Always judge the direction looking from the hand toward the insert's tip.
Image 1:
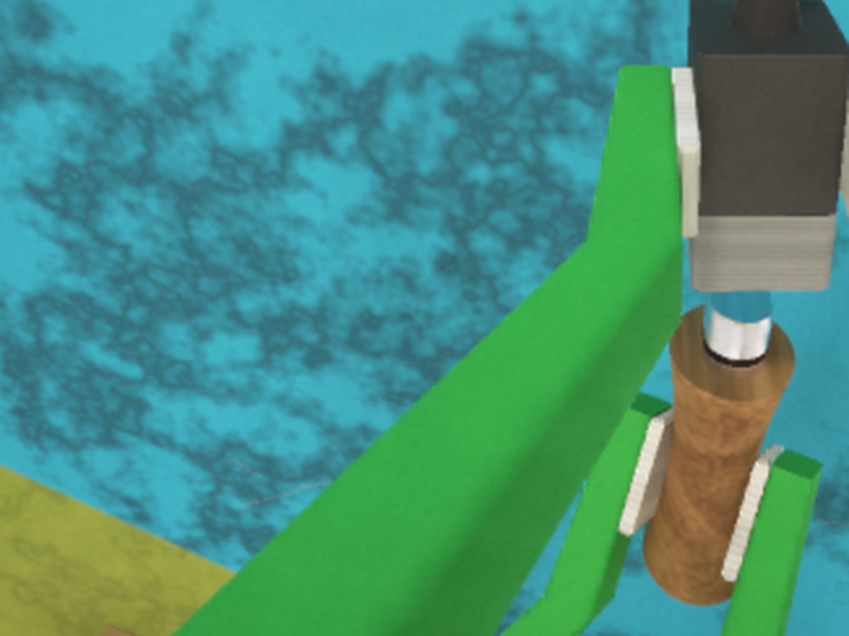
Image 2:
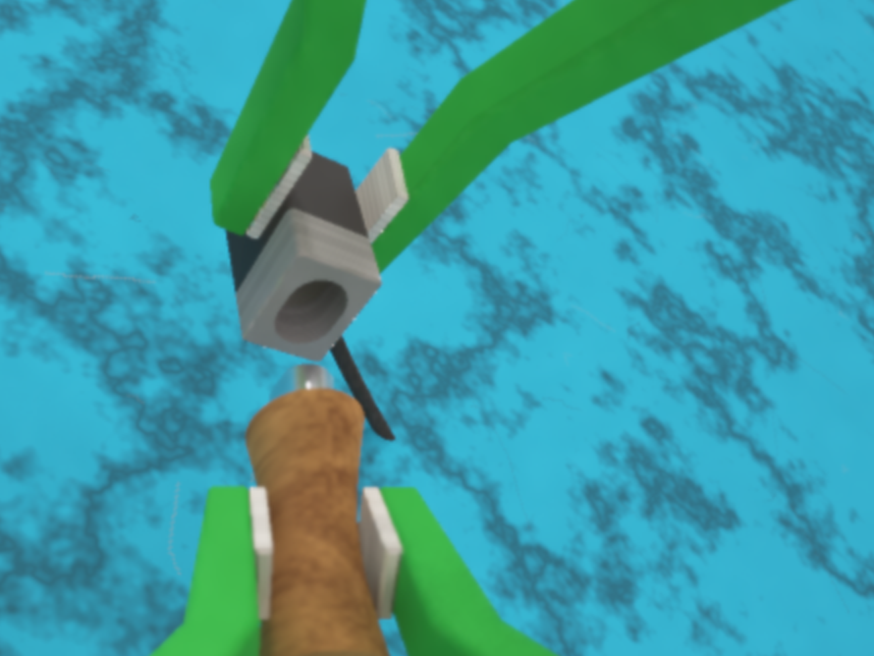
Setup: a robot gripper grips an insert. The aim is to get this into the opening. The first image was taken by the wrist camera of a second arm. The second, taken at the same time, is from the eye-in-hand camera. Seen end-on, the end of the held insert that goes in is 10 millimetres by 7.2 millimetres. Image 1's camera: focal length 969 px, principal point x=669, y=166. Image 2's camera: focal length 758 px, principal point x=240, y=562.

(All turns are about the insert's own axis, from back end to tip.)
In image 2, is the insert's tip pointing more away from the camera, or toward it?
Away
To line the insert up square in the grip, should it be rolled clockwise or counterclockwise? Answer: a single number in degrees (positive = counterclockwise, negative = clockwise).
25.6
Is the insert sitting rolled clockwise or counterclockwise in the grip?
Clockwise
